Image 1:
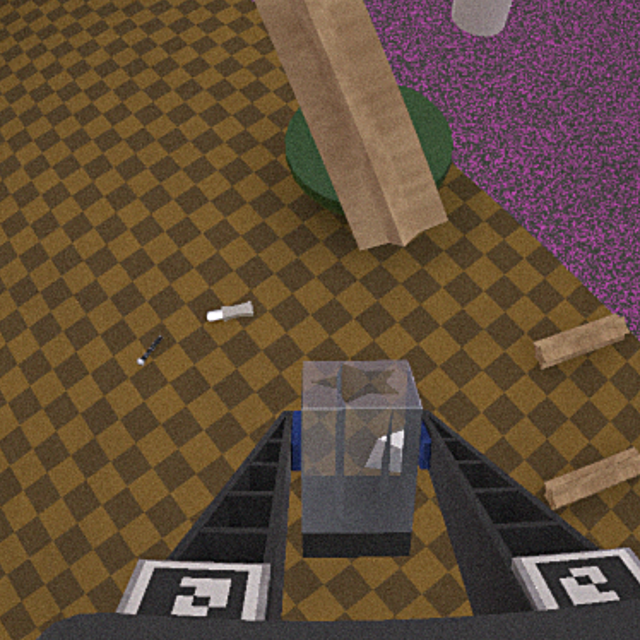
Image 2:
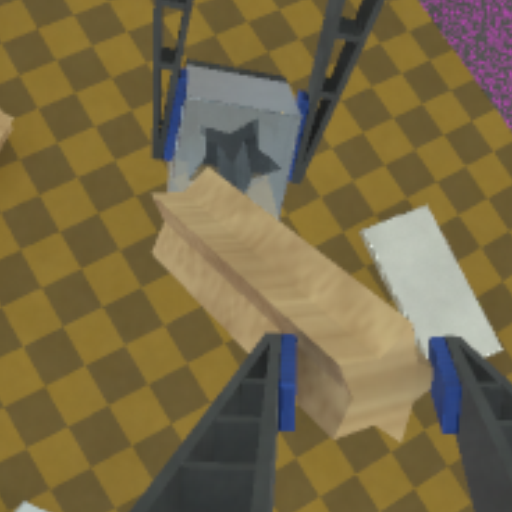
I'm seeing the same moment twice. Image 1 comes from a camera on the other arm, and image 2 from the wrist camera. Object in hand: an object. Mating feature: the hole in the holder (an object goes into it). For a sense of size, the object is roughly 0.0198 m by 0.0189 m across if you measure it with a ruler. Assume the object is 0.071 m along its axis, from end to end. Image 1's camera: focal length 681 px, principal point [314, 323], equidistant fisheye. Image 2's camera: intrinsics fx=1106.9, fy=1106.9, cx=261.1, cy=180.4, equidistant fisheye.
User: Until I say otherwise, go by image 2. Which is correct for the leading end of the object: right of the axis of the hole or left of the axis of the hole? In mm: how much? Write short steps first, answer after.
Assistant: Tip at [192, 217], hole at [233, 159]
Gap along the axis ≈ 34.5 mm
Pushed straight in, it lands at [191, 164]
Its miss has a component of 42.8 px left
Scale that way ≈ 4.5 px/mm
Offset = 42.8 / 4.5 = 9.5 mm
=> Left, 9.5 mm

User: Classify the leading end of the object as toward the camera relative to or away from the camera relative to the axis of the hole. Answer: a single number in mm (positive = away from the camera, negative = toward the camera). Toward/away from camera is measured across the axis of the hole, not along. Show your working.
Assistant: Image 2: tip at [192, 217], hole at [233, 159]
Image 1: tip at [403, 230], hole at [358, 382]
Let g be the gap along the axis, d the offset away from image 2's camera, and s the offset to the right in image 2
s ≈ -9.5 mm
In image 2 it looks 9.8 mm out along the axis: 0.29 g + 0.95 d + 0.06 s = 9.8
In image 1 it looks 32.6 mm out along the axis: 0.9 g + 0.41 d - 0.14 s = 32.6
Solving: g = 34.6 mm, d = 0.4 mm
=> 0.4

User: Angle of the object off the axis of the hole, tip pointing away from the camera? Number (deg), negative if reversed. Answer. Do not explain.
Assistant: -4

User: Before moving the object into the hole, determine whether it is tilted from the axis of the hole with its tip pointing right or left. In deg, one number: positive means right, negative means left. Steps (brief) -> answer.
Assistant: Tip at [192, 217]
50 mm back along its center line: [317, 328]
If it were straight, that would be at [195, 329]
The difference has a component of 123.0 px right
At about 6.53 px/mm, that's 123.0 / 6.53 = 18.8 mm
Its rear end leans asin(18.8 / 50) = 22° that way, so its tip points left
=> -22

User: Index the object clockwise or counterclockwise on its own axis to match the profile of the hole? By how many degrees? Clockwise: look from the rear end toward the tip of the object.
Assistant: Clockwise, 10°
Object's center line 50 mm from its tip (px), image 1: [314, 11]
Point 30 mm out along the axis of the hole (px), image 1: [361, 254]
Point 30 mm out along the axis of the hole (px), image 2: [240, 203]
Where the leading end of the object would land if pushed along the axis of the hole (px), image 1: [397, 376]
